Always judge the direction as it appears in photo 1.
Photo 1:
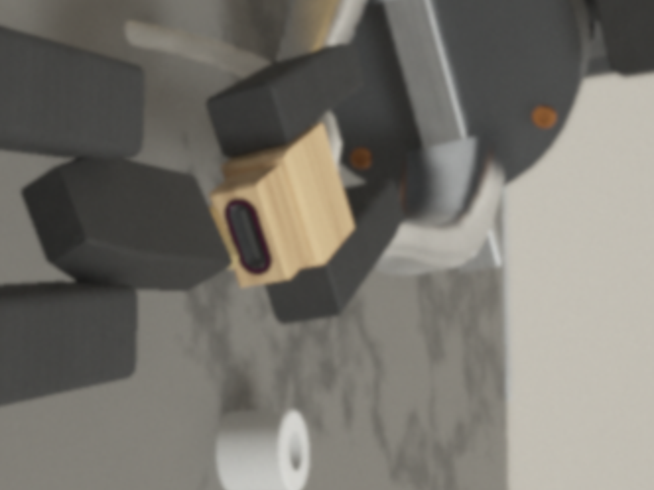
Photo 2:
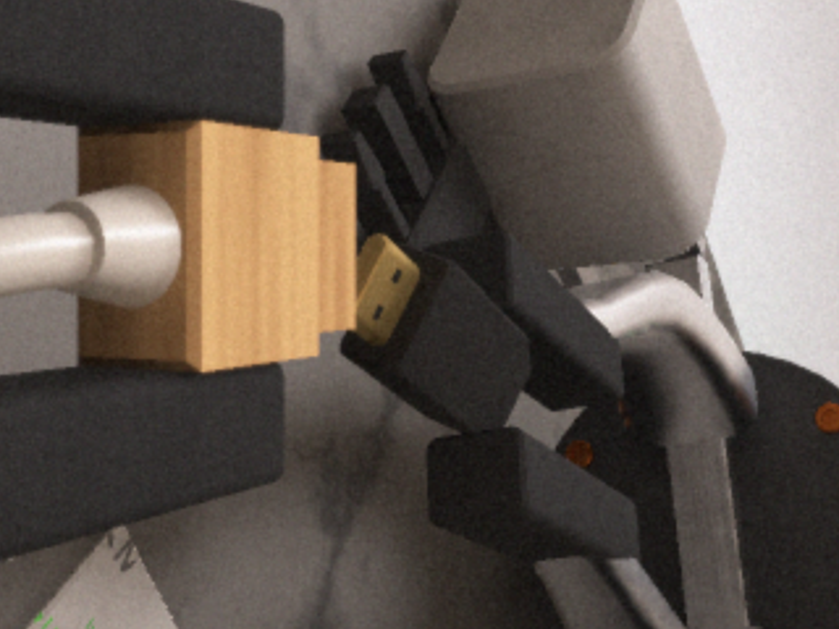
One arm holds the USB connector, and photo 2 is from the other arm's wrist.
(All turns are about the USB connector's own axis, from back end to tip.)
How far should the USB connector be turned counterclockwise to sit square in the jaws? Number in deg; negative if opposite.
-30
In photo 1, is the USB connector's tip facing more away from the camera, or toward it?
away
